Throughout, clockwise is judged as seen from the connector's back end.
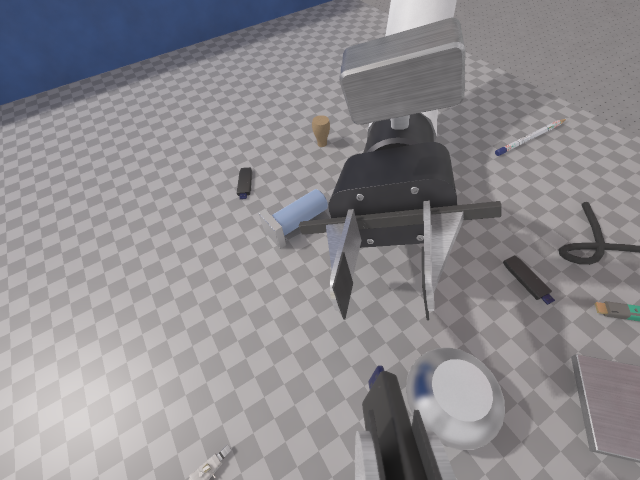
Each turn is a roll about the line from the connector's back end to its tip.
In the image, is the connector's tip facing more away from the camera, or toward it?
Away

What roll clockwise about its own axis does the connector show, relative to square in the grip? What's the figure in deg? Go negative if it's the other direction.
24.3

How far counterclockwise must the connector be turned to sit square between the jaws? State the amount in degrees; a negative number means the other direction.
24.3
